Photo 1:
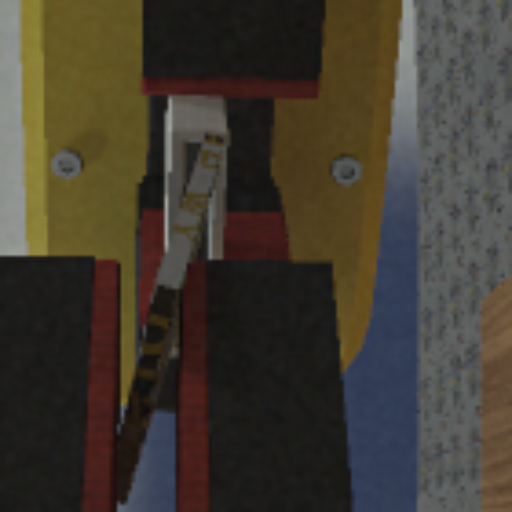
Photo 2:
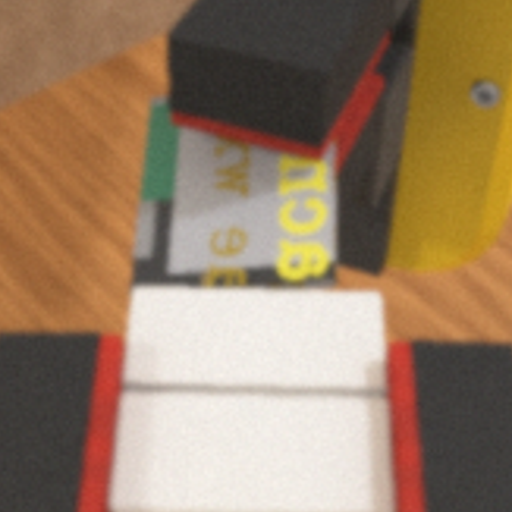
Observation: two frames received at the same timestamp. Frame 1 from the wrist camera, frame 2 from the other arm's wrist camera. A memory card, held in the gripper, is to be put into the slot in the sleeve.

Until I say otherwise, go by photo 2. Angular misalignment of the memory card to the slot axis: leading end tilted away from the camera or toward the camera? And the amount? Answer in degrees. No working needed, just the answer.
9 degrees away
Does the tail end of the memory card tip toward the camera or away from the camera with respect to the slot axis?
toward
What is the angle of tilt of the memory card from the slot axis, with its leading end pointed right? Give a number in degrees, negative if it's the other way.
0
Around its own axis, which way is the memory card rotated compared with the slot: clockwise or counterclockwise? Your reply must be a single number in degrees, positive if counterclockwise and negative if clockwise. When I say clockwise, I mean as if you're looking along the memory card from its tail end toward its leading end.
-11
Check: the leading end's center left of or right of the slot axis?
left
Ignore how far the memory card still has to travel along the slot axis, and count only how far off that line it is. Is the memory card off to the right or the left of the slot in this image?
The left
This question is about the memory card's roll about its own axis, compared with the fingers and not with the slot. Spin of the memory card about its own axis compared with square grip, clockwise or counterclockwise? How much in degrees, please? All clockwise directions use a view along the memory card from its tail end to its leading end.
11 degrees clockwise
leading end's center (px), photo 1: [191, 234]
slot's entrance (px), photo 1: [195, 248]
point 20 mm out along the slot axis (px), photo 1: [199, 344]
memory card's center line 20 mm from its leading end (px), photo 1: [161, 329]
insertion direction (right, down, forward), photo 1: [0.02, -0.55, 0.83]
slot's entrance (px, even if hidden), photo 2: [256, 308]
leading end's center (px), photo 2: [232, 291]
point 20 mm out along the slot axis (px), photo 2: [259, 192]
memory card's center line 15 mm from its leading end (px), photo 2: [236, 191]
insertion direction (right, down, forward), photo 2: [-0.01, 0.79, -0.61]
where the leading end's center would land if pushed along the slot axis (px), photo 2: [231, 304]
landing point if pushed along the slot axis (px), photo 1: [191, 225]
